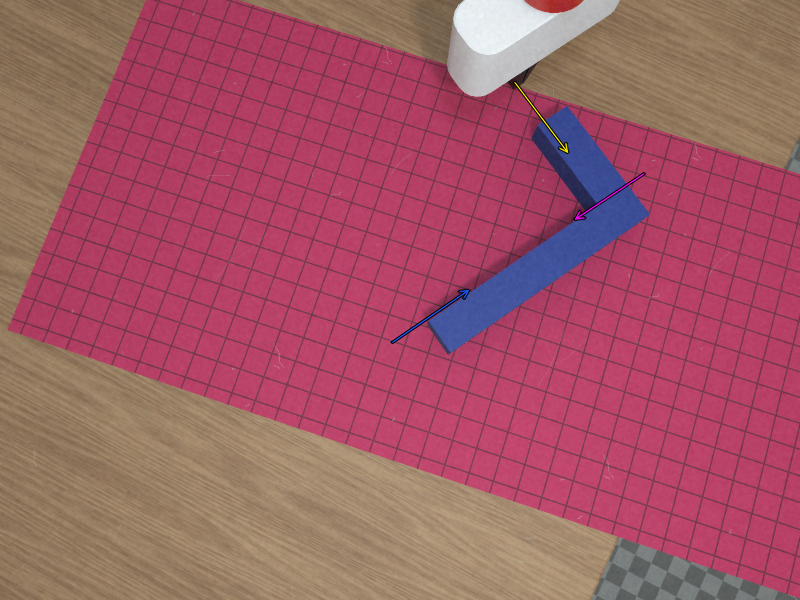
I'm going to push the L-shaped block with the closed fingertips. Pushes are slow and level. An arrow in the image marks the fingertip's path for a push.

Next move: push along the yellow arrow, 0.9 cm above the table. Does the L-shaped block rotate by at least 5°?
Yes.
